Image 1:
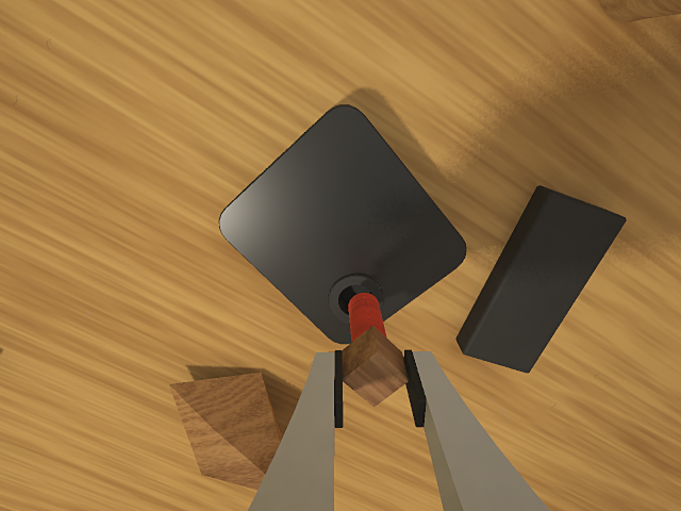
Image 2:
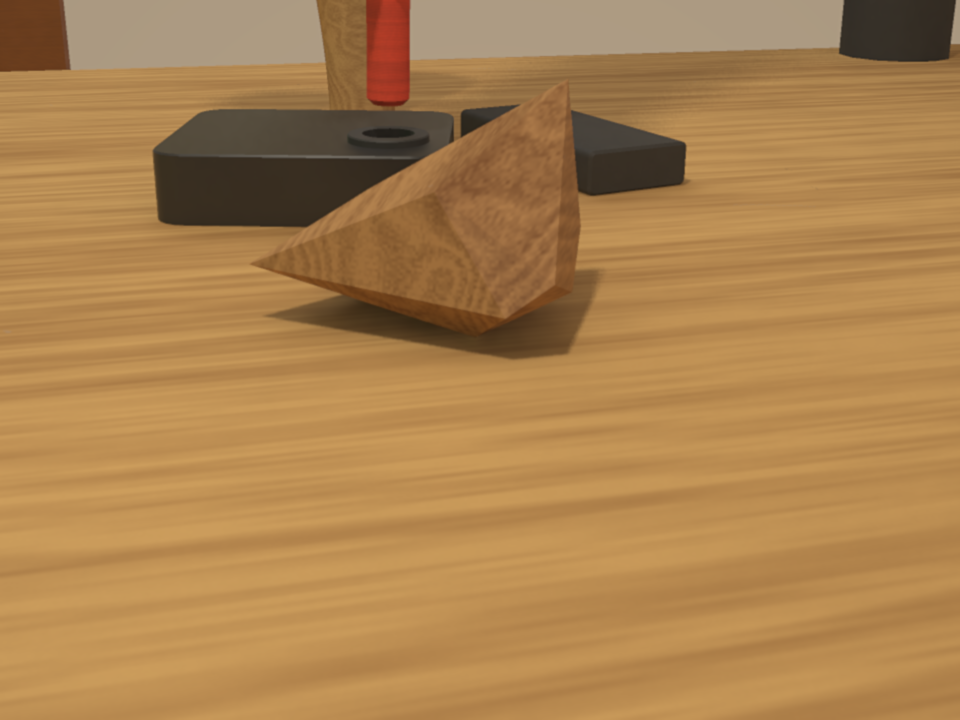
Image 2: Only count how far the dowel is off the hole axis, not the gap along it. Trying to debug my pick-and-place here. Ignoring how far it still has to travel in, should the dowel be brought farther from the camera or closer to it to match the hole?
Closer
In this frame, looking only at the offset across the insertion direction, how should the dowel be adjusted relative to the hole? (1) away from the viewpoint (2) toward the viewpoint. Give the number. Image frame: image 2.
2
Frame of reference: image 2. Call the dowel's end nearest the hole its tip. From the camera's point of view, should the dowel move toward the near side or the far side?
Toward the near side.
